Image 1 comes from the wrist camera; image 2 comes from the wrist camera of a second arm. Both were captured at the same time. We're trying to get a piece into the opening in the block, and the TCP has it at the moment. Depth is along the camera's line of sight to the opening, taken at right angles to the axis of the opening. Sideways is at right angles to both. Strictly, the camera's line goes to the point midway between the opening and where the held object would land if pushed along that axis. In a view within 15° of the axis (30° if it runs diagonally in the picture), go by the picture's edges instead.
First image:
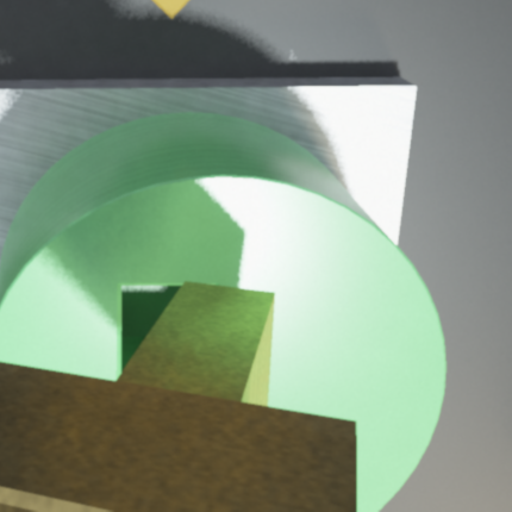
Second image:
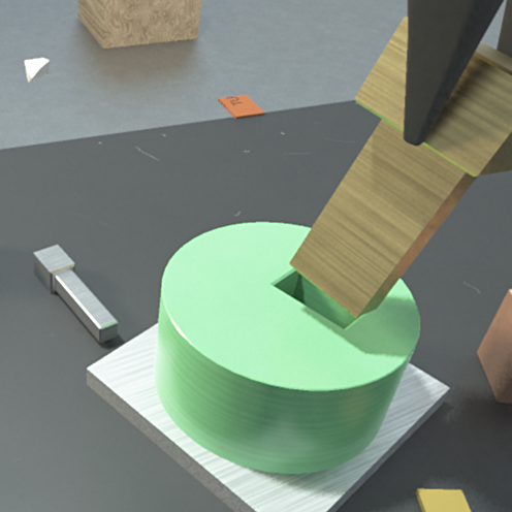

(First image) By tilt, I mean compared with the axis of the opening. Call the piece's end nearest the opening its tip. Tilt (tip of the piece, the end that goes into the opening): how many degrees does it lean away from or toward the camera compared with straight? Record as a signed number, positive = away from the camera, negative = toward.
14°
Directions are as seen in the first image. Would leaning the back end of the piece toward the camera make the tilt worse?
Yes
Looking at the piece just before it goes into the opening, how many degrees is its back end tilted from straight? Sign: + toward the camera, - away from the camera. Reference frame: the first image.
+14°
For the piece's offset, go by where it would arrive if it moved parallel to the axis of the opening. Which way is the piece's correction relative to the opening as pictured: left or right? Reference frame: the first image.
Left
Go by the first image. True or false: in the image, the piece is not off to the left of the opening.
True
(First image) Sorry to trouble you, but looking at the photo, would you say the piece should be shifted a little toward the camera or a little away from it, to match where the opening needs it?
away
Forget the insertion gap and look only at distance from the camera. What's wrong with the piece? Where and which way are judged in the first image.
Too close to the camera.
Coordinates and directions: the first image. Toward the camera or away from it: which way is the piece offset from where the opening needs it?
Toward
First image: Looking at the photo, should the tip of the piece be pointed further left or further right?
It should be pointed further left.
